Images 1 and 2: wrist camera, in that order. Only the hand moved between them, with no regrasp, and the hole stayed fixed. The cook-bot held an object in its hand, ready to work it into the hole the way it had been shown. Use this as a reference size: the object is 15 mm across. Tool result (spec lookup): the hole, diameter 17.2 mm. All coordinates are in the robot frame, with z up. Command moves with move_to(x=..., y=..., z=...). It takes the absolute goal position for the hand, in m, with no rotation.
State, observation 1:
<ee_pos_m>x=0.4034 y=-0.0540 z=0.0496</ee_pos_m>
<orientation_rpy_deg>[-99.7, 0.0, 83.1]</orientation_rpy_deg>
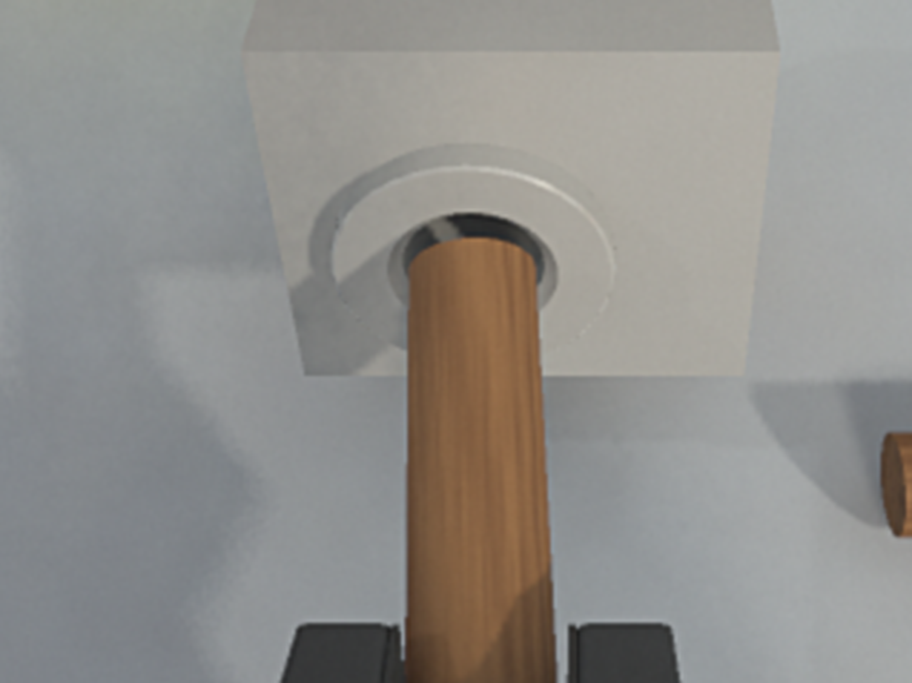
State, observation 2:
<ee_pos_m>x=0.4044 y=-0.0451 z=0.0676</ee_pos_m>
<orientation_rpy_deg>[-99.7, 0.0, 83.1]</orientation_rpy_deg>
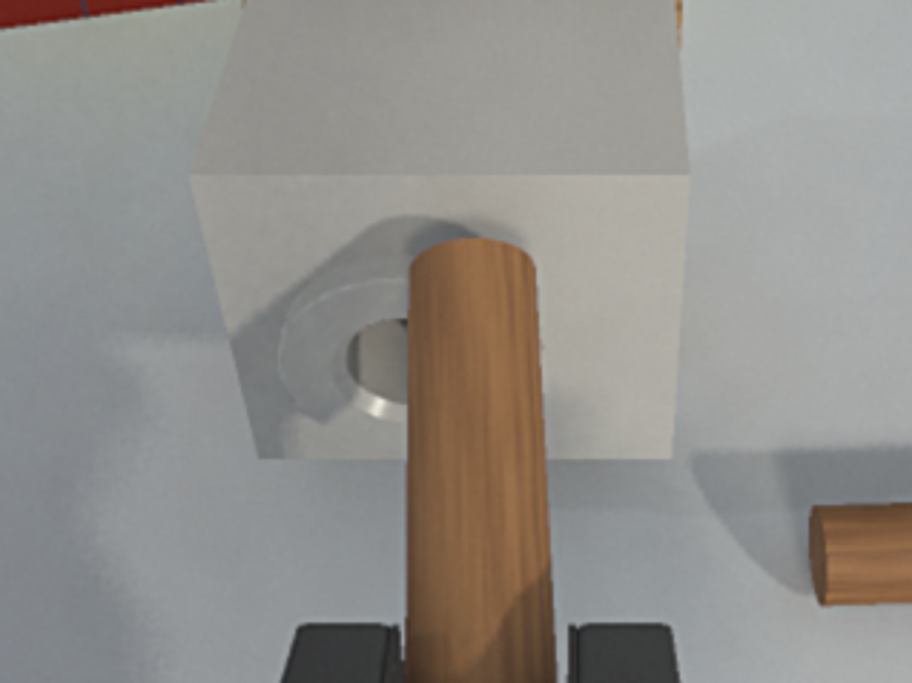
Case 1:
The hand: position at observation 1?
x=0.4034 y=-0.0540 z=0.0496
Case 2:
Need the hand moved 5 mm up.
move_to(x=0.4044, y=-0.0451, z=0.0726)
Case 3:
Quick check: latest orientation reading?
[-99.7, 0.0, 83.1]
